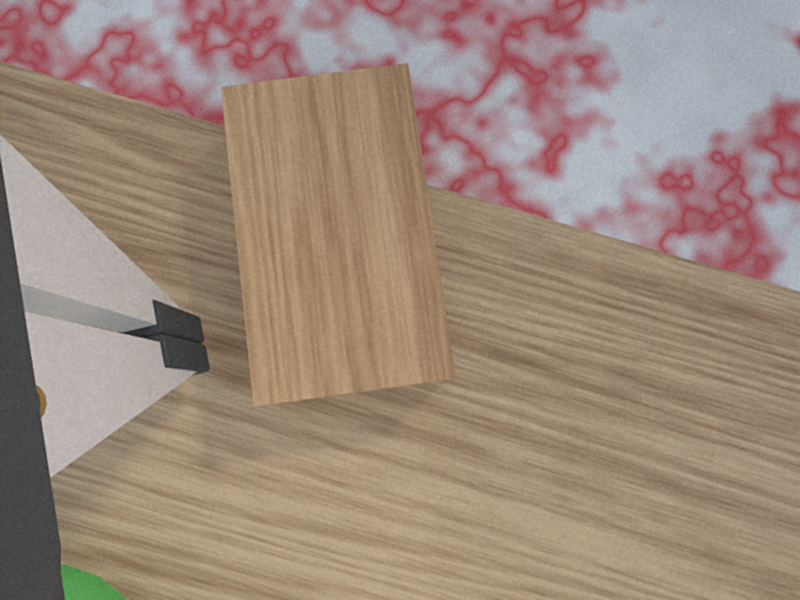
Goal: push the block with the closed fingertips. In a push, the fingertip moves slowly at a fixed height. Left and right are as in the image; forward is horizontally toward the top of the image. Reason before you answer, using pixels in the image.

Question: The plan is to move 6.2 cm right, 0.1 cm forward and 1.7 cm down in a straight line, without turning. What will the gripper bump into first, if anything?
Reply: Path of the gripper's tip: (187, 347) to (411, 349)
Height above the table: 1.5 cm to -0.2 cm
After 1.5 cm, a finger hits the block at (251, 365).
Answer: The block
